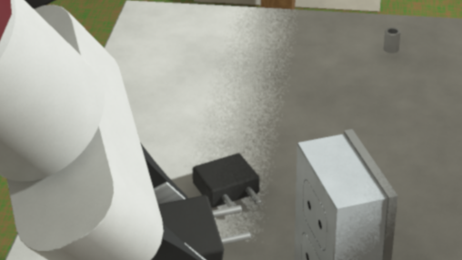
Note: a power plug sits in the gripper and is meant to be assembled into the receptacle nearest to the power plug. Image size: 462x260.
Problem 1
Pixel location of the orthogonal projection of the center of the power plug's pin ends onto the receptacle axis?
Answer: (245, 229)

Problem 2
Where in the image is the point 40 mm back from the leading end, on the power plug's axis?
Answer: (179, 235)

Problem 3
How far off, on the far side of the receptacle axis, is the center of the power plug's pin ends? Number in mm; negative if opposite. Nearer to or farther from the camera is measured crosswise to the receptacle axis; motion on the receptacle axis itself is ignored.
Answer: -3

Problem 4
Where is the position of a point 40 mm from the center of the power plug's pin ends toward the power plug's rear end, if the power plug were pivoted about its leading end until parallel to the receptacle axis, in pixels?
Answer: (179, 235)

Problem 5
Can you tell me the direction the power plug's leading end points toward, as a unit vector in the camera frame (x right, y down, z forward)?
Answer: [0.95, -0.18, 0.26]

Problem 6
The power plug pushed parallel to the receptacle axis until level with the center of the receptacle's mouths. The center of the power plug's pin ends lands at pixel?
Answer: (314, 207)

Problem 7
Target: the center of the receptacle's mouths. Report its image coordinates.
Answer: (314, 214)

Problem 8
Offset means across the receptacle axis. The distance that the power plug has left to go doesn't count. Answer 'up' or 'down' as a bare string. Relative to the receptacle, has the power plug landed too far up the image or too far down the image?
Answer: up

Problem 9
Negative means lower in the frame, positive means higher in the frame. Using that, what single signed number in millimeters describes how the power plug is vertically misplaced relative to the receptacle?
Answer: +4 mm

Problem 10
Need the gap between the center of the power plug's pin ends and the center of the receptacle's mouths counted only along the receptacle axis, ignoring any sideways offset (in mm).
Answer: 43 mm

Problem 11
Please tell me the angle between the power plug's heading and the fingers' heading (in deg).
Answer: 61°

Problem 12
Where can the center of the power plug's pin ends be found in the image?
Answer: (245, 221)

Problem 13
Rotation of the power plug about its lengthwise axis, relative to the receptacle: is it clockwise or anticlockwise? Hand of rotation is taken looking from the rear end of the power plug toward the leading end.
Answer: clockwise

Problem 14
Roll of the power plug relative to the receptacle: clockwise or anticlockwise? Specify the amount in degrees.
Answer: clockwise, 19°
